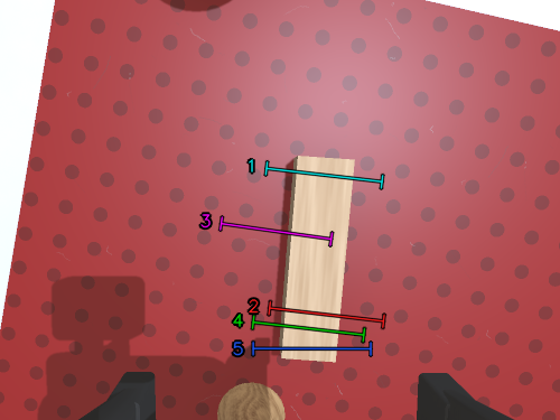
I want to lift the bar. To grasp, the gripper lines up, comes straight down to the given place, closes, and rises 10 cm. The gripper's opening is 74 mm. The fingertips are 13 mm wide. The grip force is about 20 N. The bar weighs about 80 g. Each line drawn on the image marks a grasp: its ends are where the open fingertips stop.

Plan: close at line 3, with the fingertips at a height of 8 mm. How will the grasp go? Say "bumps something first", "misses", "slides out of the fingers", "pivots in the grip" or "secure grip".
bumps something first
